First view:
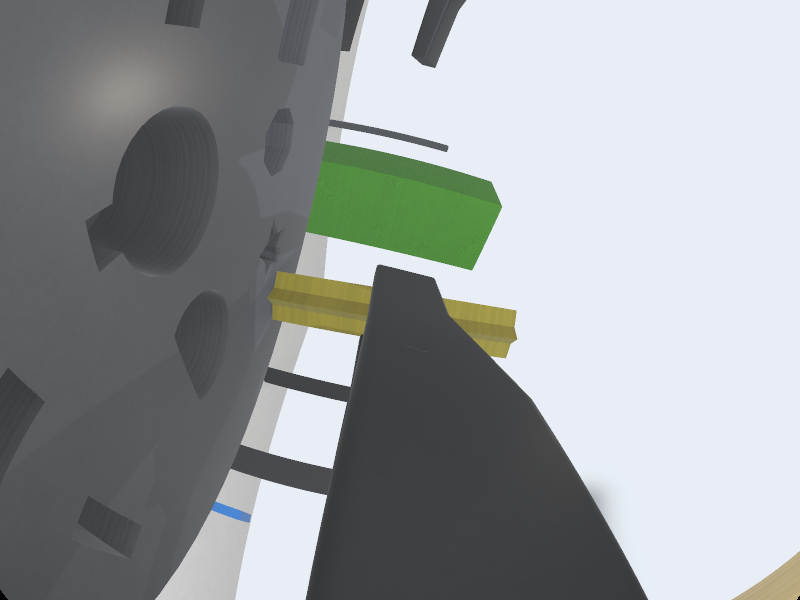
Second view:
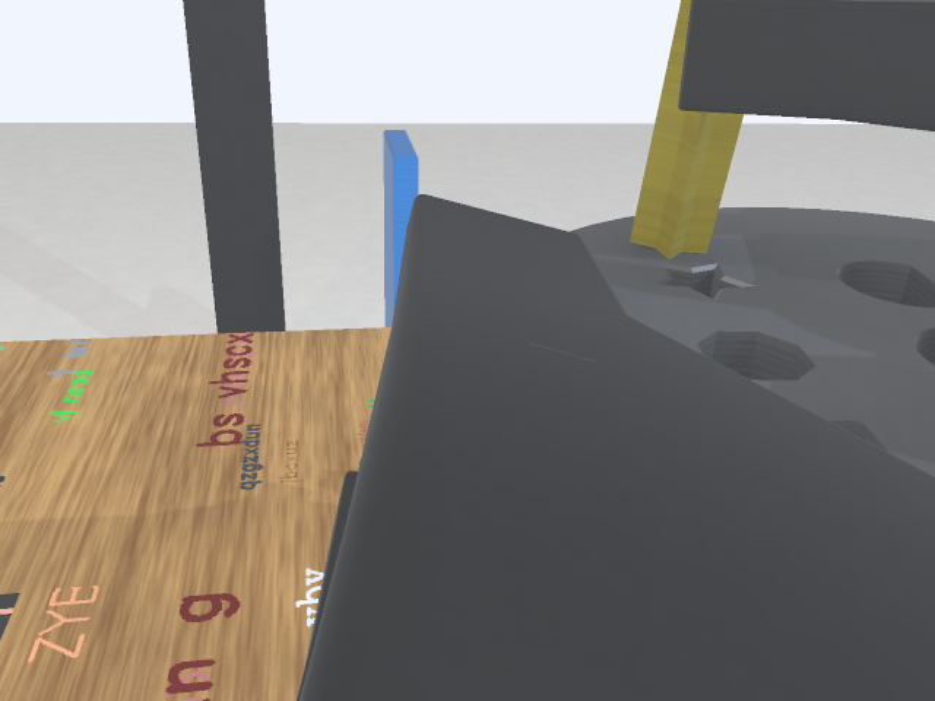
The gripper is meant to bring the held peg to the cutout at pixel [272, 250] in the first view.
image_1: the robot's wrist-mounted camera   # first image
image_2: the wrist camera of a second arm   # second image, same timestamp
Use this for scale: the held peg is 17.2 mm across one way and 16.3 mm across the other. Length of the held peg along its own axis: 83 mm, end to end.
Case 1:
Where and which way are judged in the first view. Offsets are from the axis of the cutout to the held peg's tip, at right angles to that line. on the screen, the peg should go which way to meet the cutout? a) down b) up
b

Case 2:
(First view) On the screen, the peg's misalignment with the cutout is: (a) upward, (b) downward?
(b) downward

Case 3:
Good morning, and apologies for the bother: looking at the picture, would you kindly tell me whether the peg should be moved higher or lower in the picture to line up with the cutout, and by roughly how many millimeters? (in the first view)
Higher, by 13.9 mm

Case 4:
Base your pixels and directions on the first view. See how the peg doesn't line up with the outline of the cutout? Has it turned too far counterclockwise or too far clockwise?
clockwise

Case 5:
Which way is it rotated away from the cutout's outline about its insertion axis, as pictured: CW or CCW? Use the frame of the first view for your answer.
CW

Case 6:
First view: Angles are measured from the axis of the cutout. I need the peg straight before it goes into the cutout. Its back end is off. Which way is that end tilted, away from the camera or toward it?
Toward the camera.

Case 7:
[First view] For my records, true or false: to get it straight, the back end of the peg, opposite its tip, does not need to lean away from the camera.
False

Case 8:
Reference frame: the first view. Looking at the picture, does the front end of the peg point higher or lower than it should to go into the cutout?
lower

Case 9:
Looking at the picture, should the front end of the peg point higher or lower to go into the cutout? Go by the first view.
higher

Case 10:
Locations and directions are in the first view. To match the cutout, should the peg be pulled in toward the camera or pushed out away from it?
Pulled in

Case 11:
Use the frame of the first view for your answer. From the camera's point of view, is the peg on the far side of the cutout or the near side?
The far side
